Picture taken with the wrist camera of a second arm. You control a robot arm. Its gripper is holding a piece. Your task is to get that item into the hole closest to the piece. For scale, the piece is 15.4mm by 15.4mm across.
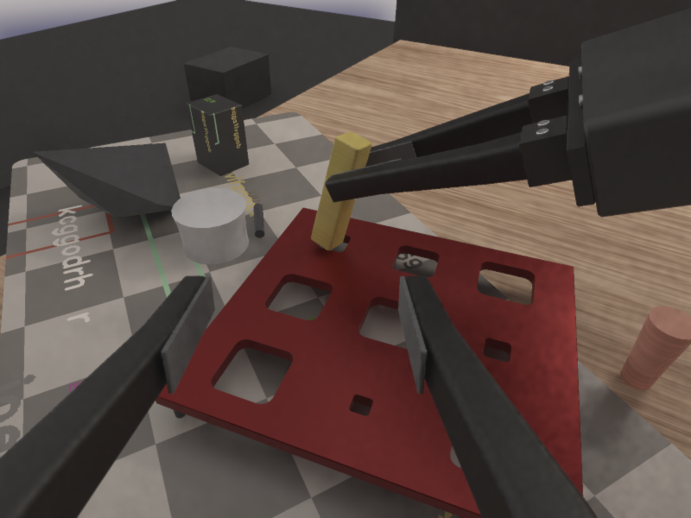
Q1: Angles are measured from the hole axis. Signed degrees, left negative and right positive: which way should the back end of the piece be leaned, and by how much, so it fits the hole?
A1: -12°
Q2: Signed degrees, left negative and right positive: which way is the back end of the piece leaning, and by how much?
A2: +12°
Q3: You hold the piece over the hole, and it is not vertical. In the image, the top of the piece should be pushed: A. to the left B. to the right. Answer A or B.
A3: A
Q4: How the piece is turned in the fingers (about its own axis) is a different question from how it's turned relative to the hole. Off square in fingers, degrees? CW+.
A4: +17°
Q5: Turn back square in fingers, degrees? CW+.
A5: -17°
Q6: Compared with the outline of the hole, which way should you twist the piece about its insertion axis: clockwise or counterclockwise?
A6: Twist it counterclockwise.
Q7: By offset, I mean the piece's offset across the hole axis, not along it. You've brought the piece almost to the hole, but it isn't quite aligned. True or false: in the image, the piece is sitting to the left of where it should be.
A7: True
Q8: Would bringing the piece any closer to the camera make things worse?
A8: Yes
